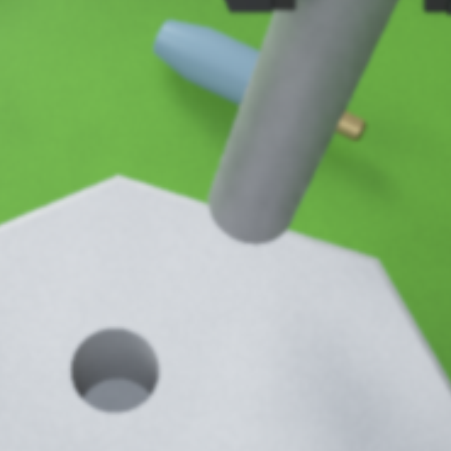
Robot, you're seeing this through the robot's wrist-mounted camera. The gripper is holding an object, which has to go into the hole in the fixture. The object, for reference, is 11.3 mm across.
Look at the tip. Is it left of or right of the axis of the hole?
right
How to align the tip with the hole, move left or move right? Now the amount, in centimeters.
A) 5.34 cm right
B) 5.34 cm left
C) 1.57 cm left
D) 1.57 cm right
C
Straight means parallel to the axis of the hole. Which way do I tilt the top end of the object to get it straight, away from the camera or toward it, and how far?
Toward the camera, 5 degrees
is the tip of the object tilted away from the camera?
no
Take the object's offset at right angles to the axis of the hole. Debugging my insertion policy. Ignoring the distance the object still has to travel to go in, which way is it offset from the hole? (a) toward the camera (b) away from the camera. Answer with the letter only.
b
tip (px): (251,205)
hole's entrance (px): (114,370)
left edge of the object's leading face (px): (208,199)
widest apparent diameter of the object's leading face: 87 px
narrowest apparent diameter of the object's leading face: 74 px
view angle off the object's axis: 32 deg
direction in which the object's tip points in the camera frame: [-0.22, 0.51, 0.83]
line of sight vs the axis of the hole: 17 deg
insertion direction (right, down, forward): [-0.11, 0.44, 0.89]
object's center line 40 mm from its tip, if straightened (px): (284,42)
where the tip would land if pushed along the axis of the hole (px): (243,241)
